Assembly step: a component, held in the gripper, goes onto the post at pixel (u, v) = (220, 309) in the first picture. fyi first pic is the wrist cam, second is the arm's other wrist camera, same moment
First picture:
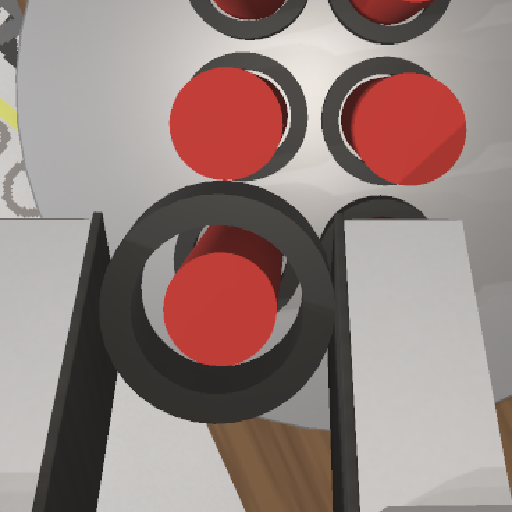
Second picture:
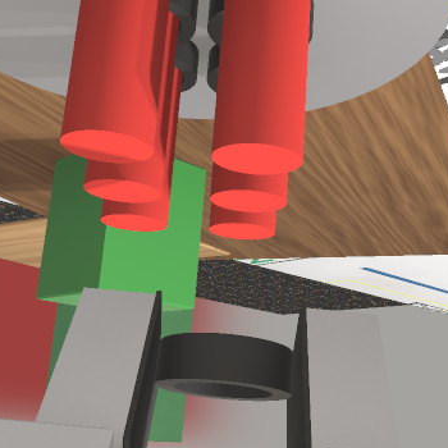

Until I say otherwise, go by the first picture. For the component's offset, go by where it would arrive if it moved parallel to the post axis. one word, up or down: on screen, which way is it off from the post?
up
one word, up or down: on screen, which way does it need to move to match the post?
down
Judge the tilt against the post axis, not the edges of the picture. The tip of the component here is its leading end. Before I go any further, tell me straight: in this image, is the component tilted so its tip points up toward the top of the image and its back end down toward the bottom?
Yes
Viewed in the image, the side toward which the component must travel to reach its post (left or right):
Left
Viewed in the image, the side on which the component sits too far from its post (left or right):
Right
